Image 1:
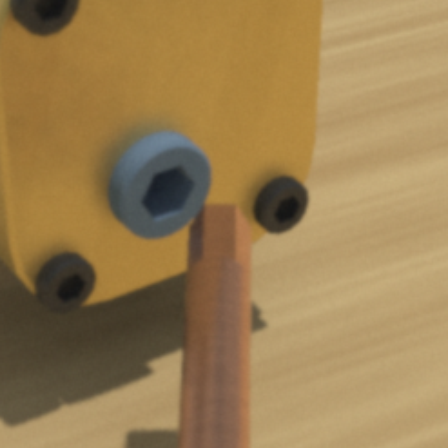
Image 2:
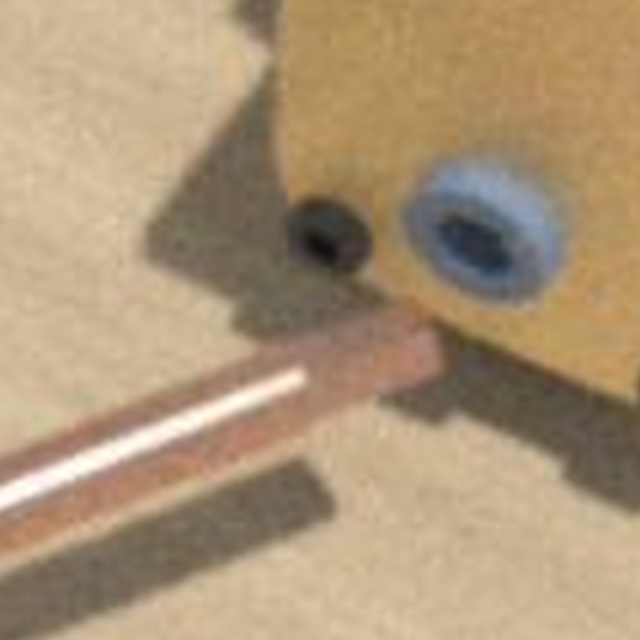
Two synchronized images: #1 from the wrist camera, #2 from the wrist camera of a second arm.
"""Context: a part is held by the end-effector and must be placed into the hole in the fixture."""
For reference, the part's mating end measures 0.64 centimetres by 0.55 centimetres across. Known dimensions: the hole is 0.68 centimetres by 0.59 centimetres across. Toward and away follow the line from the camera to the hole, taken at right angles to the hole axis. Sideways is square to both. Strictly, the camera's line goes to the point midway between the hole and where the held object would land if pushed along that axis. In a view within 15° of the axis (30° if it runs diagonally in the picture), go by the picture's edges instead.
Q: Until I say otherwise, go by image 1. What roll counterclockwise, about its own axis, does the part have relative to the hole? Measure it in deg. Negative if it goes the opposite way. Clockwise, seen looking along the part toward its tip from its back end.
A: -1
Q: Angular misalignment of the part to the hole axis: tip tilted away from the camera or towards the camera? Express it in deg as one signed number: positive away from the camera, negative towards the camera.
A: 22
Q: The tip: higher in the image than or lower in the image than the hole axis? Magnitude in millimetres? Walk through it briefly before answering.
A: Tip at [219, 224], hole at [168, 193]
Gap along the axis ≈ 9.0 mm
Pushed straight in, it lands at [174, 184]
Its miss has a component of 10.1 px up in the image
Scale that way ≈ 9.46 px/mm
Offset = 10.1 / 9.46 = 1.1 mm
=> higher, 1.1 mm
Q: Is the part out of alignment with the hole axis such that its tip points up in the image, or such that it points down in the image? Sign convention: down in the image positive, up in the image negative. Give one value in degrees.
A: -26
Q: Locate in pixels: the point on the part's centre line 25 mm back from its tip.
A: [215, 381]
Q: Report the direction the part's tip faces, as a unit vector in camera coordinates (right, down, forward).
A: [0.03, -0.69, 0.73]
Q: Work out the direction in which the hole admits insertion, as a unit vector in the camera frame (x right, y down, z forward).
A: [-0.53, -0.57, 0.63]
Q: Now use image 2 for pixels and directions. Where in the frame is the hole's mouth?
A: [471, 248]
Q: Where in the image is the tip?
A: [423, 334]
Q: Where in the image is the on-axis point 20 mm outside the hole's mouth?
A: [336, 451]
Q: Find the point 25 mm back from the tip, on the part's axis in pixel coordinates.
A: [89, 469]
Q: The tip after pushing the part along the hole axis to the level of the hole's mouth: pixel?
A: [482, 245]
